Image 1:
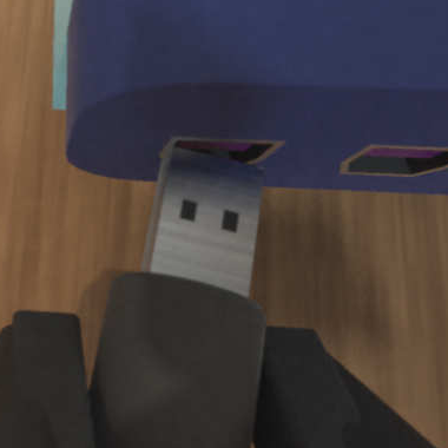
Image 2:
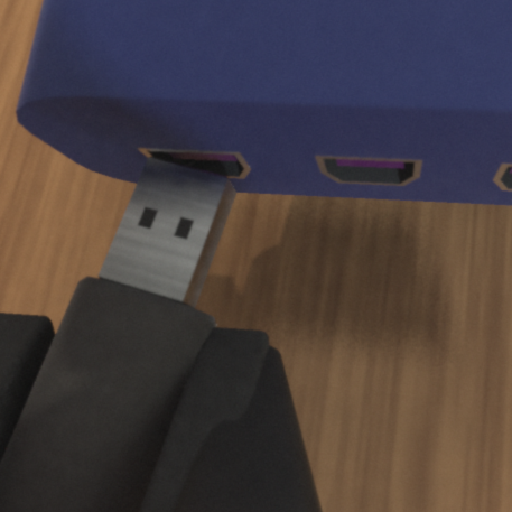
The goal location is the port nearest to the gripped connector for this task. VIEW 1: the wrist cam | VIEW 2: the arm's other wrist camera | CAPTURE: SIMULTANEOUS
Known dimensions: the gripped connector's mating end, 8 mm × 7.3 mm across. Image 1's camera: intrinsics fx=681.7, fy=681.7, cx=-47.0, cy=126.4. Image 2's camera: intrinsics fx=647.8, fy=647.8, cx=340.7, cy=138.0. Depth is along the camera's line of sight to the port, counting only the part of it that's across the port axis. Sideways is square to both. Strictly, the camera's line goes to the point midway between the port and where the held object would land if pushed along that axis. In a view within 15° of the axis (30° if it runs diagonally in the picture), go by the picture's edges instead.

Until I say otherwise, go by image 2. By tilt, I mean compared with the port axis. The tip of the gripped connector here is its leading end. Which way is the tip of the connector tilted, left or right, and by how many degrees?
Right, 12.5 degrees

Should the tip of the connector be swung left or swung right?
It should be swung left.

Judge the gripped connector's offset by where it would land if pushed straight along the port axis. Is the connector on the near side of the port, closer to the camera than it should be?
No
